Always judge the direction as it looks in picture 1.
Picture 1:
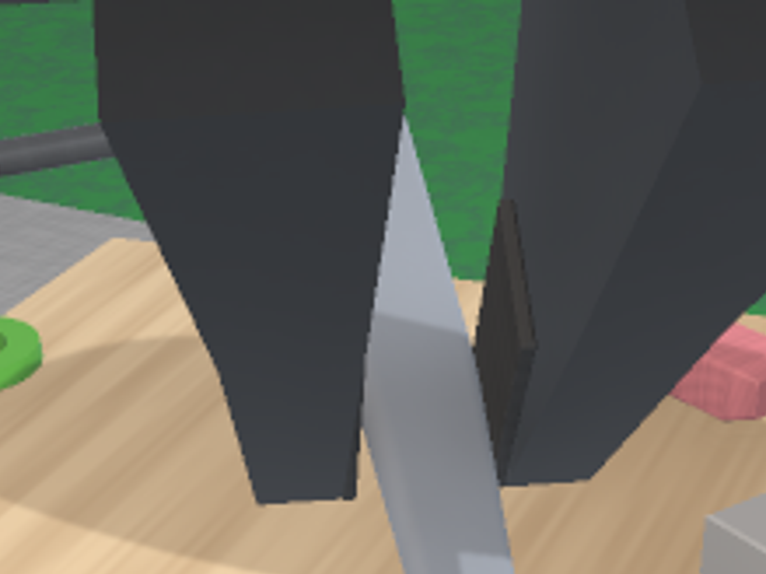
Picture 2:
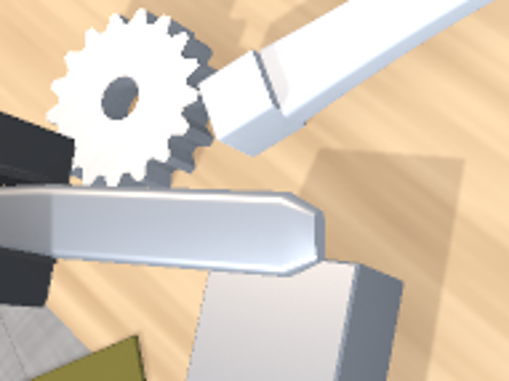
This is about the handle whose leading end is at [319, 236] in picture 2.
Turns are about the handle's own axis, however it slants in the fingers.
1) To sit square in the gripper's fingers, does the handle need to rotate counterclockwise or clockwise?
Counterclockwise
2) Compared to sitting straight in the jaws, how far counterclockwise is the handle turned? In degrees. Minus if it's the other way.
-16.7
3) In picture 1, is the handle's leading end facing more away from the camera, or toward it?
Away
